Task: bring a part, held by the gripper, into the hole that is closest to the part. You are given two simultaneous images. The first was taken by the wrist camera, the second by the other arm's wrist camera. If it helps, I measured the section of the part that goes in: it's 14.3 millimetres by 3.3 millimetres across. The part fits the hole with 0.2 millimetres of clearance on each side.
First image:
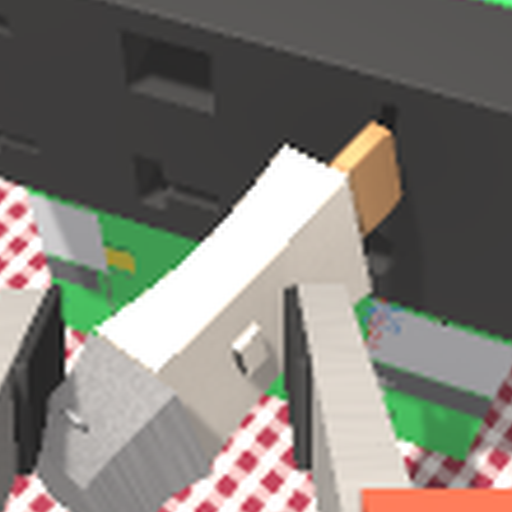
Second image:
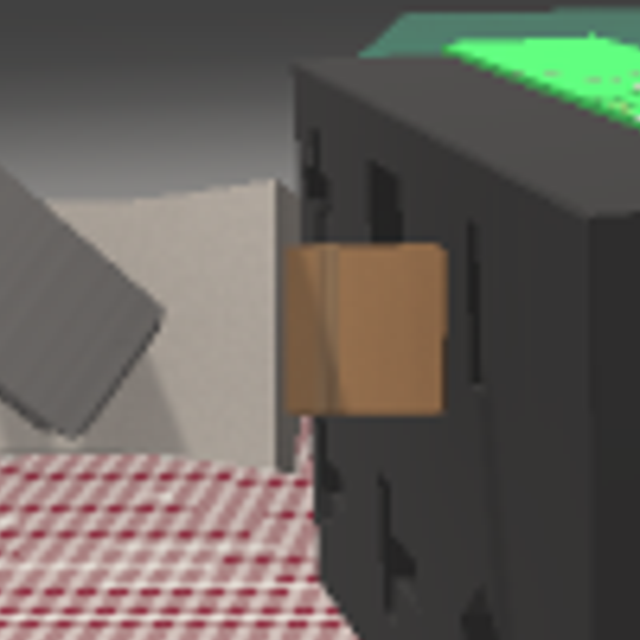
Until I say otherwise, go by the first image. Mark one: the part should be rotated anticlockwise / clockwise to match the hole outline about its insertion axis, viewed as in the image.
clockwise
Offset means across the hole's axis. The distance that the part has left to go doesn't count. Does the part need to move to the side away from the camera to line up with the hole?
No
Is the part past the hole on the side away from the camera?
Yes
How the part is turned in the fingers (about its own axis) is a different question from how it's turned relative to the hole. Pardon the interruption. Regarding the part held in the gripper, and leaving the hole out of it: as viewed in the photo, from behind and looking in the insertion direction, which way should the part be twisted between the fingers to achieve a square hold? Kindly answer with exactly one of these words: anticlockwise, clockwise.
clockwise
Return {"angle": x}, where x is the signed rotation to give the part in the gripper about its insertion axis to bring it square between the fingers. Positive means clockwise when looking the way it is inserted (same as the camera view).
{"angle": 17}
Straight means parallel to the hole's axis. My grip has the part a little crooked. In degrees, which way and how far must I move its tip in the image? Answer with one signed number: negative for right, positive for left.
21°
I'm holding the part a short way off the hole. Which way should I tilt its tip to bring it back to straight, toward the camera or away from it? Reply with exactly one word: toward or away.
away
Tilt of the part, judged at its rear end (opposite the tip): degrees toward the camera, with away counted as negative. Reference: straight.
-2°
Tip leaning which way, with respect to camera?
Toward the camera.
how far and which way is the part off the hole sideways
2.3 mm right
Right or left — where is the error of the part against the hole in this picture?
Right
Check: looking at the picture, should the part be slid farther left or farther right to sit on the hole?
Farther left
